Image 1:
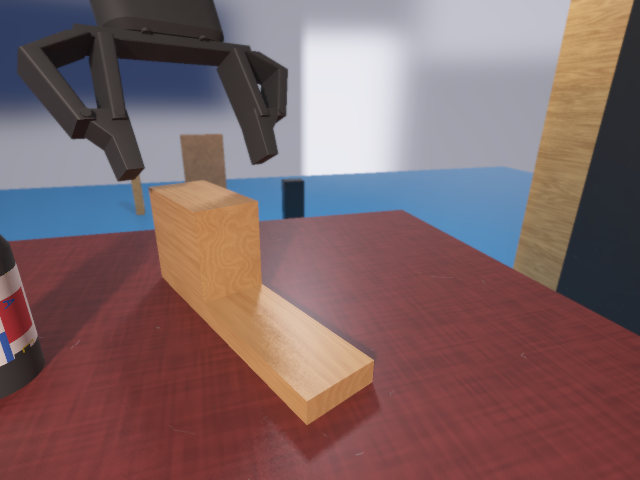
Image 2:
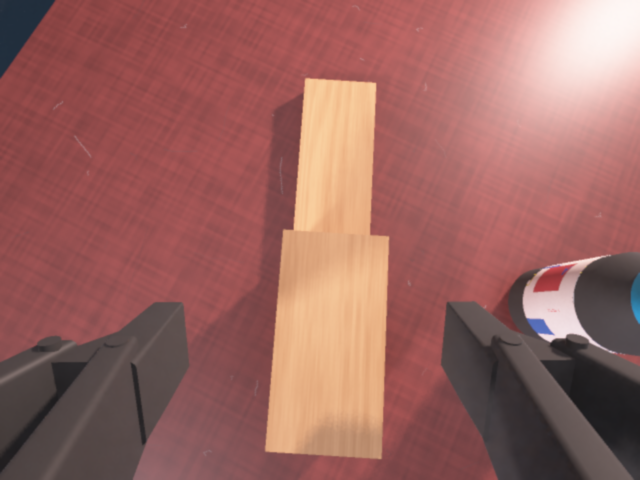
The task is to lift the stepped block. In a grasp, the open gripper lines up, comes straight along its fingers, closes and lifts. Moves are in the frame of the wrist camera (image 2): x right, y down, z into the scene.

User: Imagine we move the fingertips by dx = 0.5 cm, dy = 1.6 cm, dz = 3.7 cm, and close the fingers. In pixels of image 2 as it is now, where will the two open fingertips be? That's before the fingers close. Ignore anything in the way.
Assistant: [231, 352] and [426, 351]

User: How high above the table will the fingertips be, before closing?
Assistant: 4.3 cm

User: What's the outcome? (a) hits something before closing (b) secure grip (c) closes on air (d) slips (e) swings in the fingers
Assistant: b
